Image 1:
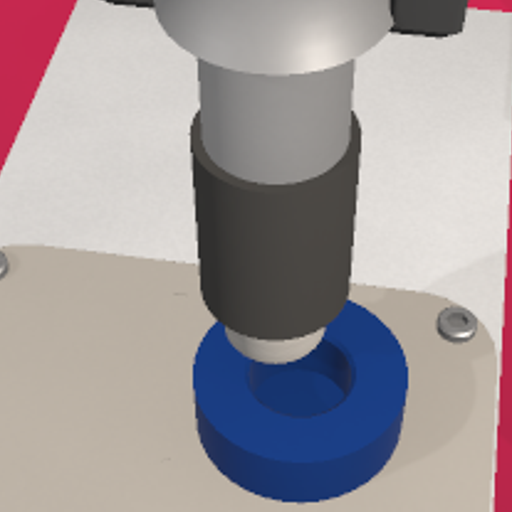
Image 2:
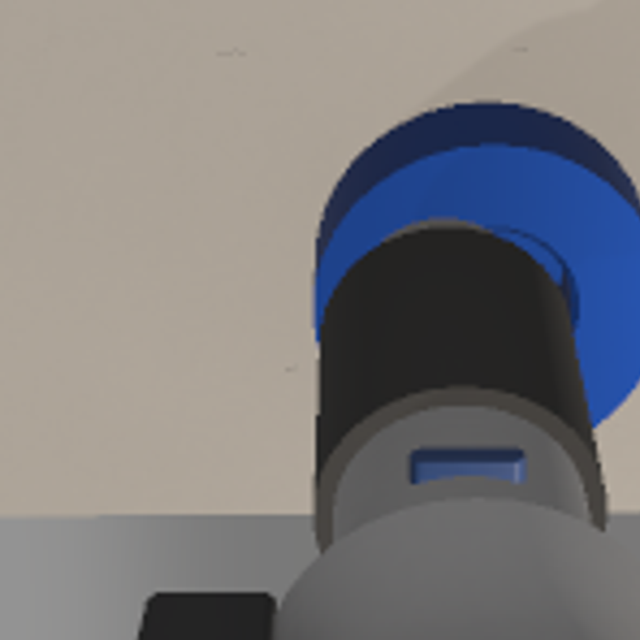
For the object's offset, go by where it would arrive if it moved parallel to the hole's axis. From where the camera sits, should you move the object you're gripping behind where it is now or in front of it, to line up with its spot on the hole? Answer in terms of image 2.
Behind
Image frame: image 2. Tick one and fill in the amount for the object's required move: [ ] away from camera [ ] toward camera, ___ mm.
Away from camera, 3.5 mm
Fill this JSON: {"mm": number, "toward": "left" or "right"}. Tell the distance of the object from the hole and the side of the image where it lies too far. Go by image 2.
{"mm": 3.1, "toward": "left"}
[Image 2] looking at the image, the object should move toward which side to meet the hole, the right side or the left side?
the right side
